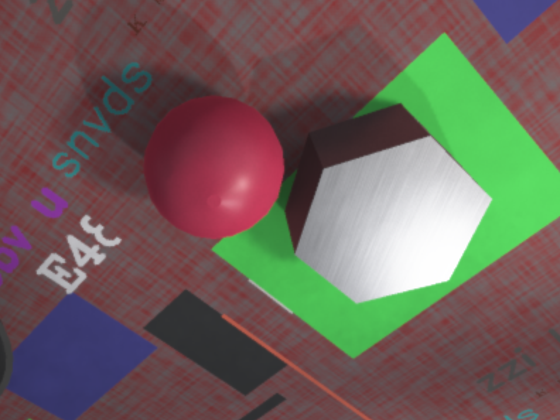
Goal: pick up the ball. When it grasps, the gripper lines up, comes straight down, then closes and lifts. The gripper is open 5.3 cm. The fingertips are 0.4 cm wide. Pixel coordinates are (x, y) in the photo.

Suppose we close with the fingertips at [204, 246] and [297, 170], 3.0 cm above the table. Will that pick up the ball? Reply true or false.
false
